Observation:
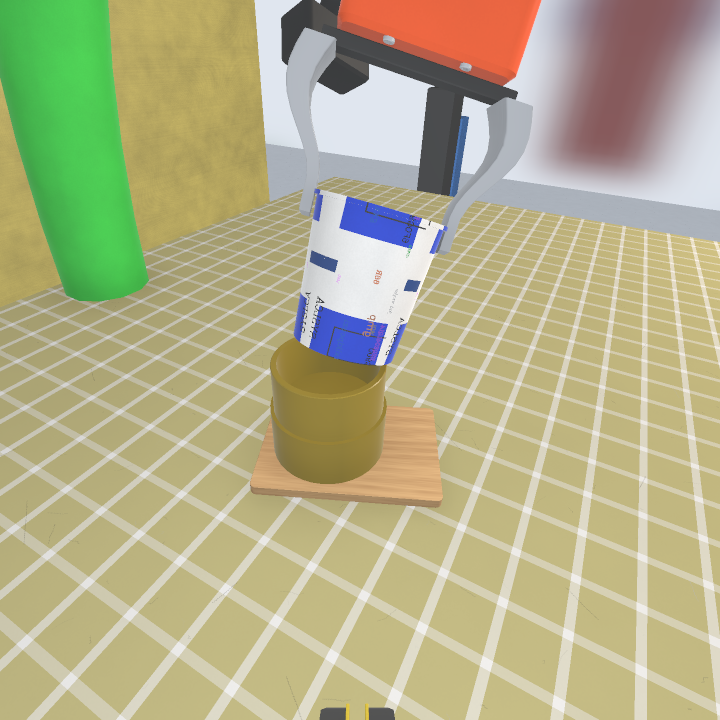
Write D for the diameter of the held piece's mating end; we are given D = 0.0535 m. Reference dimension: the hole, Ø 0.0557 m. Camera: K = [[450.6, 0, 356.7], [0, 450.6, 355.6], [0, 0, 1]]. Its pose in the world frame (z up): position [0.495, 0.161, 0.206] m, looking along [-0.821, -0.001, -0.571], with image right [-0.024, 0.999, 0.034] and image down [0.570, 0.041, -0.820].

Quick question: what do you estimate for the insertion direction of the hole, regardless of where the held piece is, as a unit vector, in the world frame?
[0.00, 0.00, -1.00]
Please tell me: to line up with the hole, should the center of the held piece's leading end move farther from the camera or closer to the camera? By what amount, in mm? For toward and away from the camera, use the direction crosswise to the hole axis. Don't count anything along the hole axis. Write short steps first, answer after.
Lower end at (343, 344), hole at (328, 360)
Gap along the axis ≈ 10.1 mm
Pushed straight in, it lands at (343, 360)
Its miss has a component of 0.5 px farther from the camera
Scale that way ≈ 1.08 px/mm
Offset = 0.5 / 1.08 = 0.5 mm
So: Closer, 0.5 mm
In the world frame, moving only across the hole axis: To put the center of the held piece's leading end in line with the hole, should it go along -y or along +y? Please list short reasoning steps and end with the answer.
Move right ≈ -7.8 mm, along [-0.06, 1.00, 0.00]
Move farther from the camera ≈ -0.5 mm, along [-1.00, -0.06, 0.00]
y: -7.8 × 1.0 + -0.5 × -0.06 = -7.8 mm
So: -y
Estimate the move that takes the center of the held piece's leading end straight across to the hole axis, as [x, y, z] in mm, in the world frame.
[0.9, -7.7, 0.0]
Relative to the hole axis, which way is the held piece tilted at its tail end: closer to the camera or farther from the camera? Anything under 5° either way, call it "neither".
Farther
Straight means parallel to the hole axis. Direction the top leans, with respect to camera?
Away from the camera.
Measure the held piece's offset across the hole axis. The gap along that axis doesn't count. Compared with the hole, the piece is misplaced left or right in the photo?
Right
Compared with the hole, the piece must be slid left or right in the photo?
Left
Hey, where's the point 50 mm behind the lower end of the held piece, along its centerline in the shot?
(369, 250)
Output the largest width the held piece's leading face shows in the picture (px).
102 px
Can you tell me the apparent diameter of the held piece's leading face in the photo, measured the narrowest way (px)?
28 px
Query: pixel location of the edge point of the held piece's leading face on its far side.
(339, 330)
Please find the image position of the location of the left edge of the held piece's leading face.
(293, 332)
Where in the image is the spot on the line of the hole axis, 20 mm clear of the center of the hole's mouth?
(328, 329)
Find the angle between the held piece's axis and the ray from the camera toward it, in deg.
74°
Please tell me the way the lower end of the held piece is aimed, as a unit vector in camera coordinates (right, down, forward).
[-0.27, 0.92, 0.29]
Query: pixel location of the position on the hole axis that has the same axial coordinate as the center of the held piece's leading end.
(328, 345)
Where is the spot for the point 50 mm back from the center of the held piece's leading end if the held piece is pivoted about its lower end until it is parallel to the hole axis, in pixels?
(345, 254)
